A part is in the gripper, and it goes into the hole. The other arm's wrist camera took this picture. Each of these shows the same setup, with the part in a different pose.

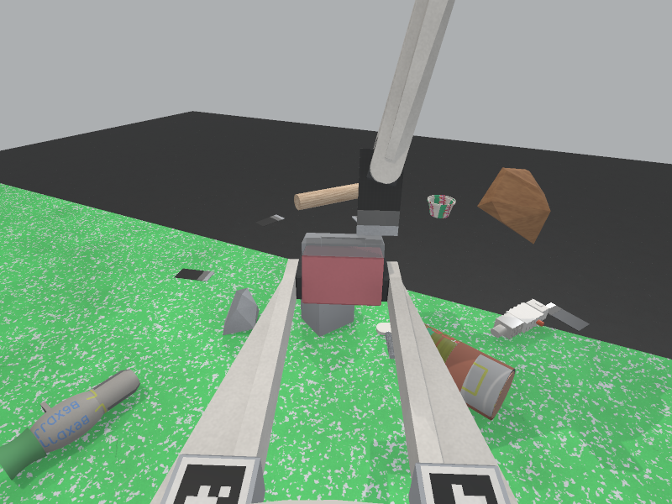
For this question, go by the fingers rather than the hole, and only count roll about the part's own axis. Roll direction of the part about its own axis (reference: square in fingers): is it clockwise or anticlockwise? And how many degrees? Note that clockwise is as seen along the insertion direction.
0 degrees
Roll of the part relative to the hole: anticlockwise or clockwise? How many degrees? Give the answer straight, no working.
0 degrees
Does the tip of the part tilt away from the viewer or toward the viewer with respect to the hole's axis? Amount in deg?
10 degrees away
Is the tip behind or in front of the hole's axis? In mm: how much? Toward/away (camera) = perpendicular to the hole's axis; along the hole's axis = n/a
5.9 mm behind
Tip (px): (376, 234)

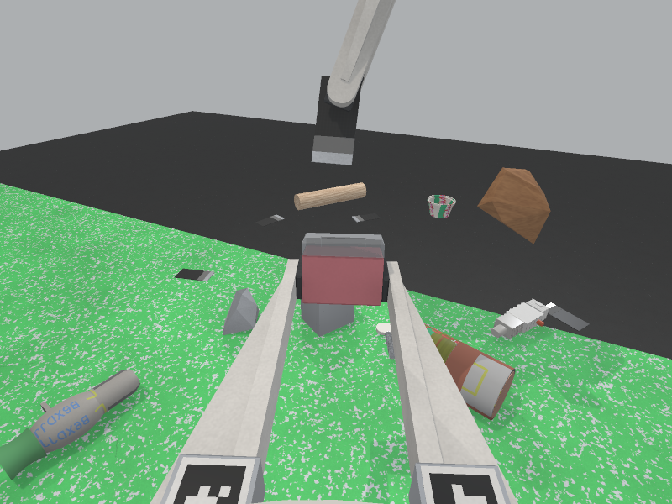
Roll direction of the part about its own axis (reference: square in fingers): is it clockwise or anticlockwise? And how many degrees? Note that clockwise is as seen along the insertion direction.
12 degrees clockwise
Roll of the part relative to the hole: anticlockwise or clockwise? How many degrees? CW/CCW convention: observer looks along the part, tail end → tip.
12 degrees clockwise
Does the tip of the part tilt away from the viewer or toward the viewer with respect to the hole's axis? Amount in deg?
14 degrees toward
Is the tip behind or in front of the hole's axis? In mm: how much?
11.6 mm behind
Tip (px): (331, 163)

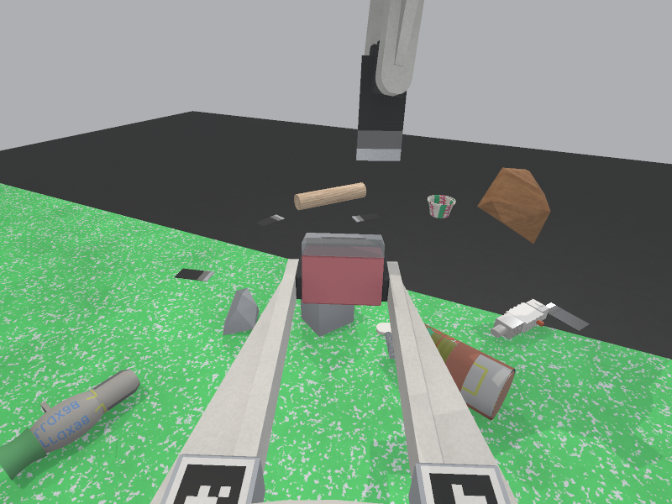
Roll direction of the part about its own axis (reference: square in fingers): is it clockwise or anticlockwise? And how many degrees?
9 degrees clockwise
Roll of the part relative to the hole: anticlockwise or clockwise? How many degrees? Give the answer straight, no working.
12 degrees anticlockwise
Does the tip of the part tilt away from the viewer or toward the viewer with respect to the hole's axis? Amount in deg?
7 degrees away
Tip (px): (378, 160)

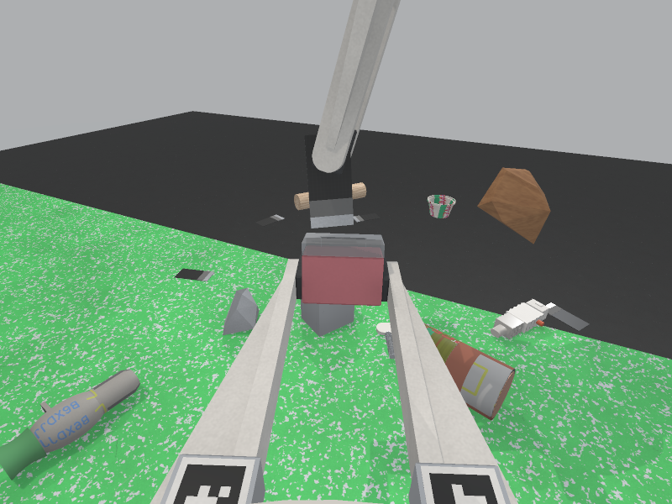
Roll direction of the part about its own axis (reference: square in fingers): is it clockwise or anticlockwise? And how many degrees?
20 degrees anticlockwise
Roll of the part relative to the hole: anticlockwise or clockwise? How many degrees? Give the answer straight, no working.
11 degrees anticlockwise
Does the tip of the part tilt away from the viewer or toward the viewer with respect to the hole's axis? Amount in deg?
1 degree away
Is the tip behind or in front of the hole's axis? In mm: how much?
0.2 mm in front
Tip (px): (332, 226)
